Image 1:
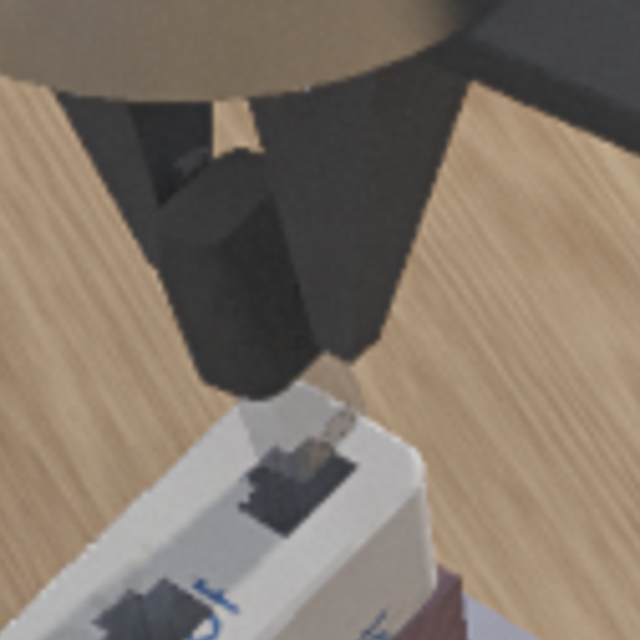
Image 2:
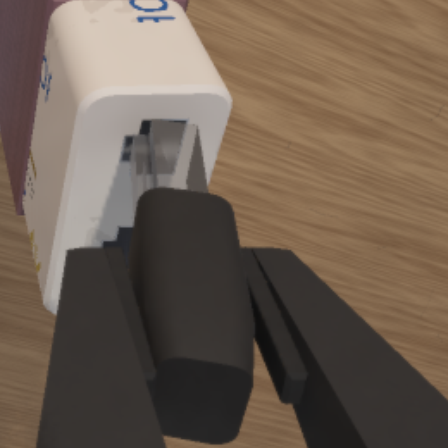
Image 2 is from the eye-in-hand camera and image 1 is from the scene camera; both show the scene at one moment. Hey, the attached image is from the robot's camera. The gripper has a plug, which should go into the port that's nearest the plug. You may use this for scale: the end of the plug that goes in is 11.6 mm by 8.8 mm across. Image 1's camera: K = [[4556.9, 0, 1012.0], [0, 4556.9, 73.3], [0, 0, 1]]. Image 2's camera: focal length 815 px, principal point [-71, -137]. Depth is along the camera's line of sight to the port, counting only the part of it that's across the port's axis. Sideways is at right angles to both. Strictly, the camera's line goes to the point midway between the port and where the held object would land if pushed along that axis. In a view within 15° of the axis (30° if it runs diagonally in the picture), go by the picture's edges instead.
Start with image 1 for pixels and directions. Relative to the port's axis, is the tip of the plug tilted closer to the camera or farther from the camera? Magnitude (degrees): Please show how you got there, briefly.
Tip at [315, 441]
30 mm back along its center line: [240, 245]
If it were straight, that would be at [289, 273]
The difference has a component of 41.3 px farther from the camera
At about 7.13 px/mm, that's 41.3 / 7.13 = 5.8 mm
Its back end leans asin(5.8 / 30) = 11° that way, so its tip points closer to the camera
=> closer, 11°

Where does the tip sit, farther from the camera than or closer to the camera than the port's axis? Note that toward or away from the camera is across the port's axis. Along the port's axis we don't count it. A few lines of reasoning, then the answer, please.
Image 1: tip at [315, 441], port at [297, 486]
Image 2: tip at [169, 149], port at [158, 148]
Let g be the gap along the axis, d the offset away from image 1's camera, and s the offset to the right in image 1
s ≈ 2.7 mm
In image 1 it looks 4.7 mm out along the axis: 0.6 g + 0.8 d = 4.7
In image 2 it looks 0.7 mm out along the axis: 0.78 g - 0.59 d - 0.24 s = 0.7
Solving: g = 3.9 mm, d = 2.9 mm
=> farther

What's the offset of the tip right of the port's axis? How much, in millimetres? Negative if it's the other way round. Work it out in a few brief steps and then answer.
Tip at [315, 441], port at [297, 486]
Gap along the axis ≈ 3.9 mm
Pushed straight in, it lands at [318, 462]
Its miss has a component of 24.3 px right
Scale that way ≈ 8.99 px/mm
Offset = 24.3 / 8.99 = 2.7 mm
=> 2.7

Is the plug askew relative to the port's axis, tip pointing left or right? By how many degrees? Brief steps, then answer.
Tip at [315, 441]
30 mm back along its center line: [240, 245]
If it were straight, that would be at [289, 273]
The difference has a component of 44.4 px left
At about 9.4 px/mm, that's 44.4 / 9.4 = 4.7 mm
Its back end leans asin(4.7 / 30) = 9° that way, so its tip points right
=> right, 9°

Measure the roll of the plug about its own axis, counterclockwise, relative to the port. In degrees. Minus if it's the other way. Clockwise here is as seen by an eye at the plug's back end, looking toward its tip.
2

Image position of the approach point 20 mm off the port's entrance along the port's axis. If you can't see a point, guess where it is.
[280, 377]

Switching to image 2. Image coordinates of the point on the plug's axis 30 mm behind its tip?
[190, 339]

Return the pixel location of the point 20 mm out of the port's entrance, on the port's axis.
[205, 262]

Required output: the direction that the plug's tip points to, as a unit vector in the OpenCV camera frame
[0.17, -0.44, 0.88]

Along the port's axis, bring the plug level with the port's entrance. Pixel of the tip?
[160, 129]

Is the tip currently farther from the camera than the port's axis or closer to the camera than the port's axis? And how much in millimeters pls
closer, 3.7 mm

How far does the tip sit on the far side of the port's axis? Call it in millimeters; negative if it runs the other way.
-3.7
